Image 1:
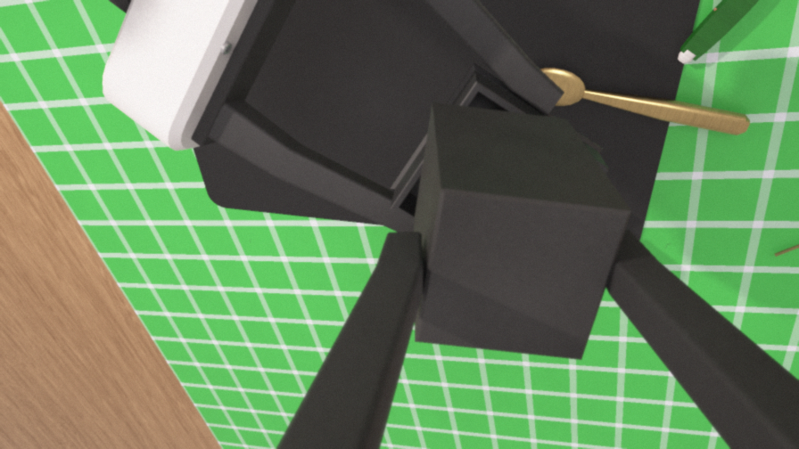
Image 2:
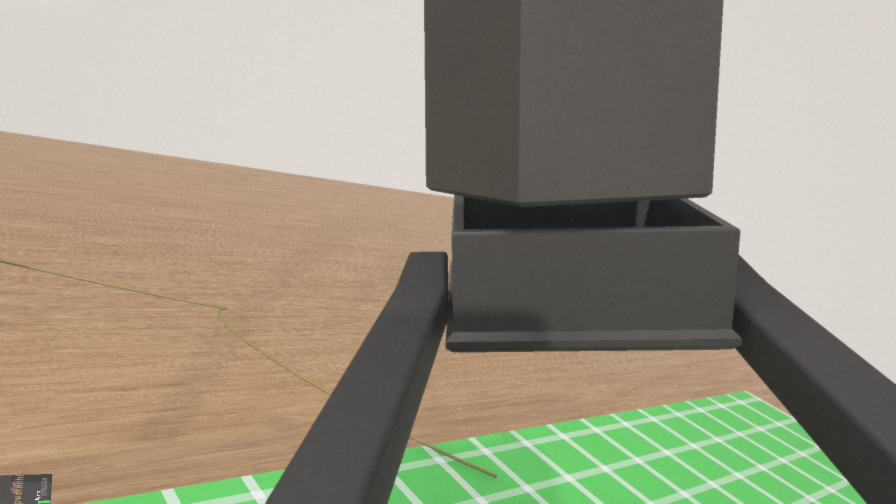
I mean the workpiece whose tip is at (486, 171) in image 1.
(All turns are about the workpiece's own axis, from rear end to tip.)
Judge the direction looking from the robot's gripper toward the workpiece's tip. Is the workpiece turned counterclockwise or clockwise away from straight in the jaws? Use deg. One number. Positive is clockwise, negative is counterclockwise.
8
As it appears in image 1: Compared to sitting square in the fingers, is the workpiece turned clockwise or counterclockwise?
clockwise
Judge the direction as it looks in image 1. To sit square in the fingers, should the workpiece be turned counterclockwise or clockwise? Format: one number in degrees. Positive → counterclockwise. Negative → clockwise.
8
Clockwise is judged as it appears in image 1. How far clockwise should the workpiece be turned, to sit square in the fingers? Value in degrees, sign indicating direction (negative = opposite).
-8
